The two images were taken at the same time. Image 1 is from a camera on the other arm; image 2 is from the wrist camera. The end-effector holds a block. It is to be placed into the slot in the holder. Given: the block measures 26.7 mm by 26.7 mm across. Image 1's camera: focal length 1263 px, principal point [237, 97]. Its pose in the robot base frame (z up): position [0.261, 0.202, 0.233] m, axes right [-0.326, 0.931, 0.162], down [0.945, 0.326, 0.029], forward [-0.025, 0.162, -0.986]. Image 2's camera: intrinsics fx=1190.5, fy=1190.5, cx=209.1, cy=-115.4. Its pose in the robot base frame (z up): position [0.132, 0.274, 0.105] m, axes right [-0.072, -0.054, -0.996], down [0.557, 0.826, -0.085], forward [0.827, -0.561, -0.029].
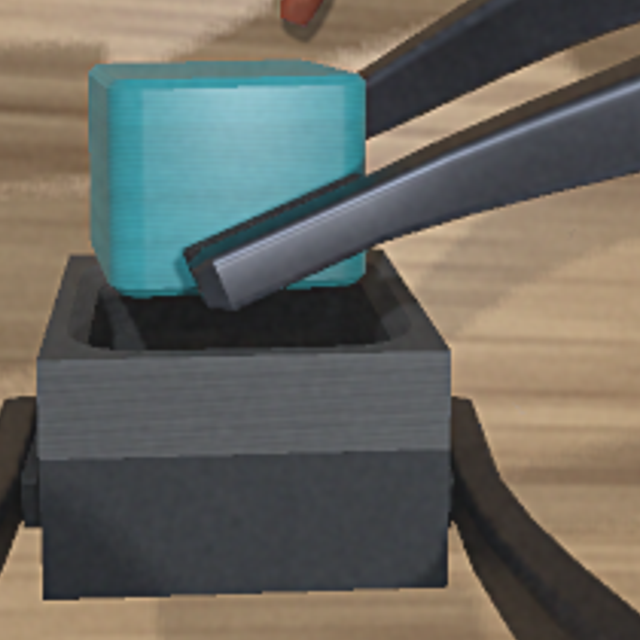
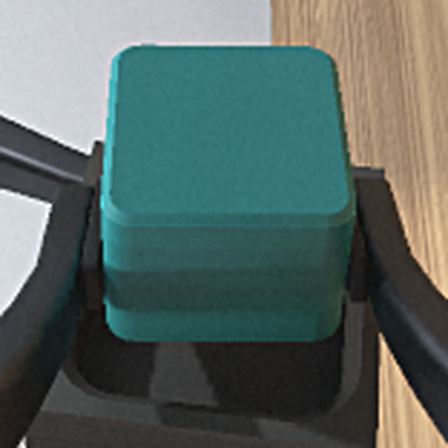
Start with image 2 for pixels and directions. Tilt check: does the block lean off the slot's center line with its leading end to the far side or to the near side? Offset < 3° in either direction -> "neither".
neither
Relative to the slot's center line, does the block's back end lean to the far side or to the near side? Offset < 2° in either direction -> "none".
none
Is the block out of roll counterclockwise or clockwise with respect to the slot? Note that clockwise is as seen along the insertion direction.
counterclockwise
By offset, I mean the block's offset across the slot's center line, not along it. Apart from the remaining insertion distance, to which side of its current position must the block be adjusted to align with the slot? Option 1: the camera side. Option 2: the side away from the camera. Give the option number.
1
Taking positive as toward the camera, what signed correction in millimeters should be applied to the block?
+1.5 mm
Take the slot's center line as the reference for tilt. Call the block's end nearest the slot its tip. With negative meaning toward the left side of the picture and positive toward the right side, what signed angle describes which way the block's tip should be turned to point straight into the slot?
+2°
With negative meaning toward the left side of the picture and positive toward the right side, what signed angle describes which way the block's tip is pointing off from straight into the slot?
-2°
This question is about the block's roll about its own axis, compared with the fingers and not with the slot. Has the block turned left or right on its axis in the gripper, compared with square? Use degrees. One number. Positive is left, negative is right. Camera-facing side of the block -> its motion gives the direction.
0
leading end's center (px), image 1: [220, 263]
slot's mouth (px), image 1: [235, 296]
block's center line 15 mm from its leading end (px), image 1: [219, 128]
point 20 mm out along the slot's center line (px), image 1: [233, 116]
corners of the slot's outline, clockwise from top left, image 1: [100, 262], [355, 257], [401, 338], [82, 345]
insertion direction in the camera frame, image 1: [0.01, 0.99, 0.13]
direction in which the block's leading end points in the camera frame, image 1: [0.01, 1.00, 0.09]
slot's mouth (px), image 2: [218, 276]
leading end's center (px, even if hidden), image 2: [221, 247]
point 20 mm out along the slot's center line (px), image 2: [216, 164]
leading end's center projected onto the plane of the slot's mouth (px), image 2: [221, 266]
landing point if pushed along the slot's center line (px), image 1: [220, 296]
